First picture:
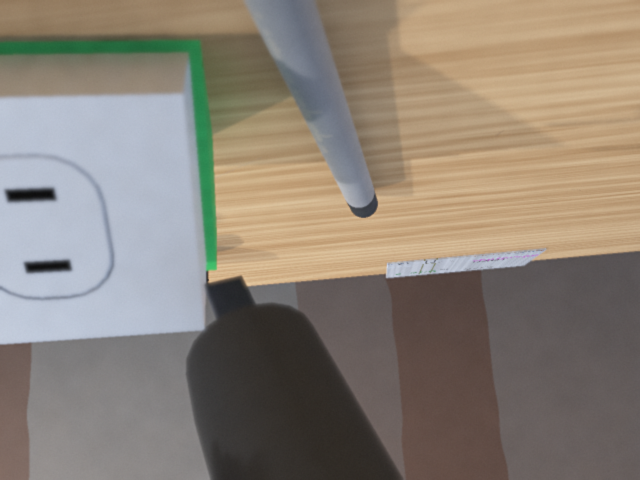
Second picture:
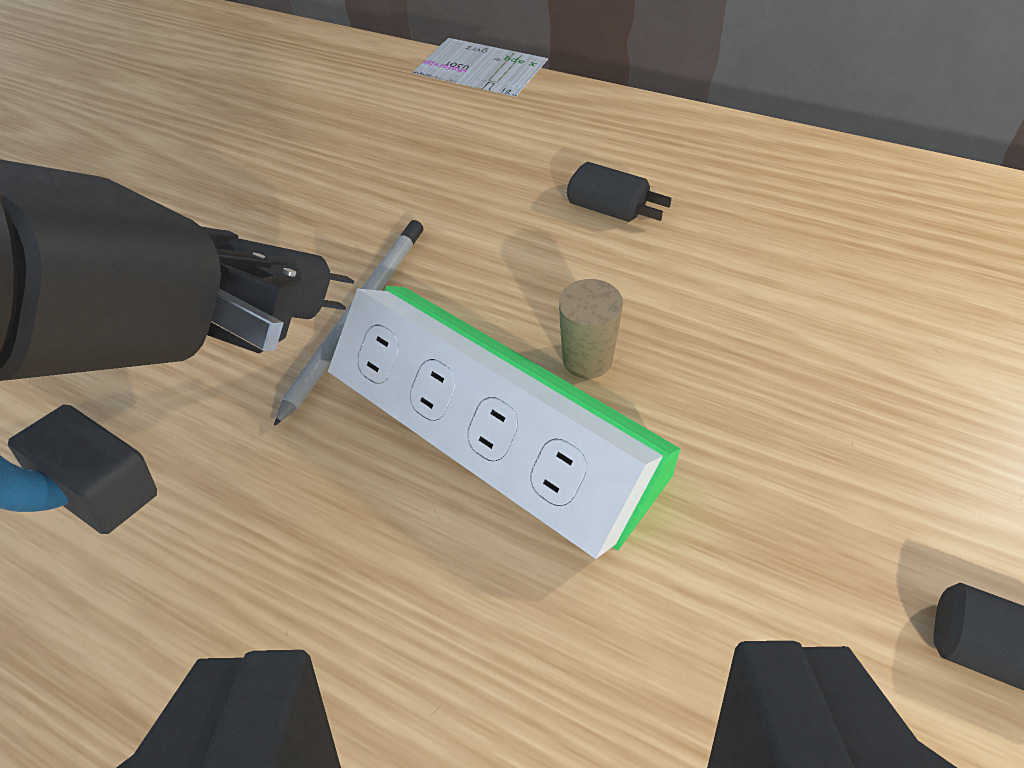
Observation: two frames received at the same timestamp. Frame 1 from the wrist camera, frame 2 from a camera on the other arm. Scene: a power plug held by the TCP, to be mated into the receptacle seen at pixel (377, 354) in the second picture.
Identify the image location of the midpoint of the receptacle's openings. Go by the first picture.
(39, 232)

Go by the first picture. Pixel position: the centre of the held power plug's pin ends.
(226, 312)

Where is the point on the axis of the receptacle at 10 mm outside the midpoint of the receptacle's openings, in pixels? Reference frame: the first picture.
(22, 268)

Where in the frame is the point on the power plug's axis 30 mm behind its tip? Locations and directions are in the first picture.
(281, 442)

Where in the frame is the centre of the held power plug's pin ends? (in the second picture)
(346, 293)

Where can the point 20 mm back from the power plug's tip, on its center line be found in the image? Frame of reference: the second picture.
(308, 286)

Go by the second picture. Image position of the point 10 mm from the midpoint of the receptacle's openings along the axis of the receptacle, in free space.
(362, 354)

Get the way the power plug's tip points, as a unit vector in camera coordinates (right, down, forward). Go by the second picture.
[0.65, 0.04, 0.75]

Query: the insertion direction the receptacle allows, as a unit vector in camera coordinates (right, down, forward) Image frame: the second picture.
[0.49, -0.06, 0.87]

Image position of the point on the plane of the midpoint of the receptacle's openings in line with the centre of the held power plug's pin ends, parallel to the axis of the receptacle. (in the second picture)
(348, 293)

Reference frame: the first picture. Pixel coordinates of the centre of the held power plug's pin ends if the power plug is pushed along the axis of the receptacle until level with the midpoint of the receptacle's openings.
(226, 309)

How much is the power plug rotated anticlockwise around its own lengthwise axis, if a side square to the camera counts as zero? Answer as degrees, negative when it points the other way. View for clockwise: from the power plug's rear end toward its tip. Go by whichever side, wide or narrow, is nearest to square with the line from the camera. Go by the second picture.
-15

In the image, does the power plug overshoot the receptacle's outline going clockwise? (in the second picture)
No.

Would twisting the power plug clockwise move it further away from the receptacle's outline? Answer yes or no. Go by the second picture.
No

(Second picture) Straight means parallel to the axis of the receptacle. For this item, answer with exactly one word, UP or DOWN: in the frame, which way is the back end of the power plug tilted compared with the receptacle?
UP

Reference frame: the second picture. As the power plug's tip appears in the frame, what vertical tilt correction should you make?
Tip tilted up

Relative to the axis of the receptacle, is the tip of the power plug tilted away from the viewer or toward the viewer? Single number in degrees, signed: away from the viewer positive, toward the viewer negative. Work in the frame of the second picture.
-12

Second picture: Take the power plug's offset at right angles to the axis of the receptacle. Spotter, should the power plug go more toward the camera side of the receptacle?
Yes

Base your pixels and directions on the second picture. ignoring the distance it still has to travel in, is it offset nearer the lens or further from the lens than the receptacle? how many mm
further from the lens, 17.6 mm

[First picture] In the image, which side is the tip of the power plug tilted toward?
Left
